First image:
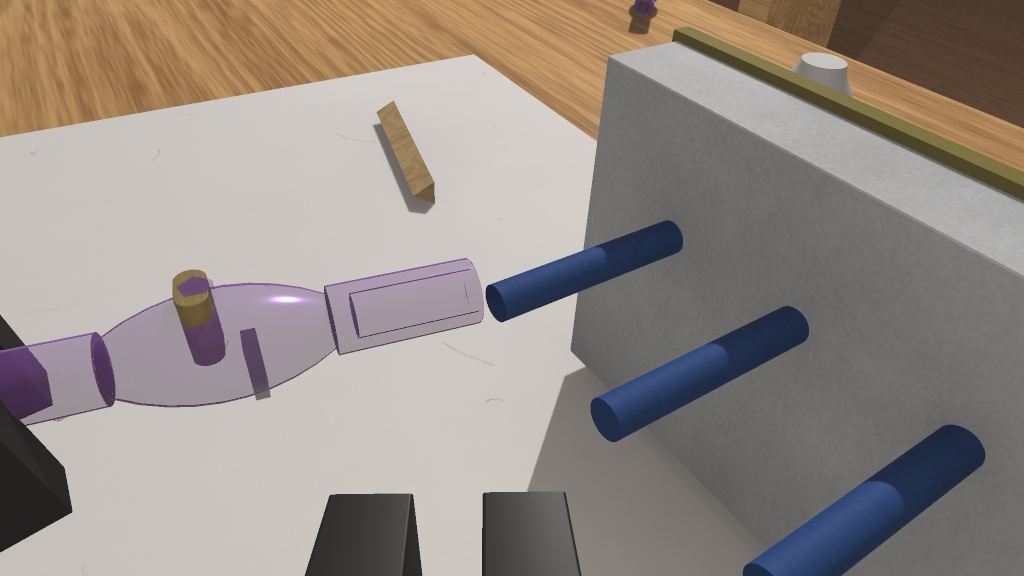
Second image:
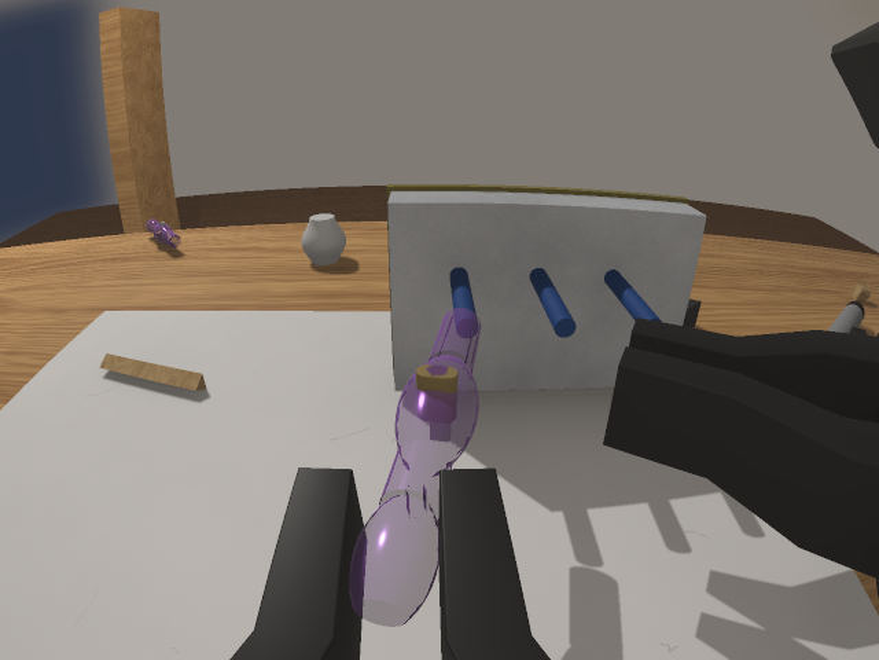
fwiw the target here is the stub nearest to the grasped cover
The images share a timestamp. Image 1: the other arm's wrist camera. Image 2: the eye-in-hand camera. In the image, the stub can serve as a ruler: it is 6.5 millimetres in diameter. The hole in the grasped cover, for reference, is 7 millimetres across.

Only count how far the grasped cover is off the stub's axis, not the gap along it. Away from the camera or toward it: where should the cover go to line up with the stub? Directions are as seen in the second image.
Away from it
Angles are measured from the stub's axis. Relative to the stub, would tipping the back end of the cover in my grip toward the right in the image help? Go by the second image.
Yes
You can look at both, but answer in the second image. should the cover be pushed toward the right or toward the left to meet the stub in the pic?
toward the right
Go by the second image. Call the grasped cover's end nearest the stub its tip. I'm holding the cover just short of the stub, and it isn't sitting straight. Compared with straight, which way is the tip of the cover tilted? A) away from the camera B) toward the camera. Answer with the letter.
A
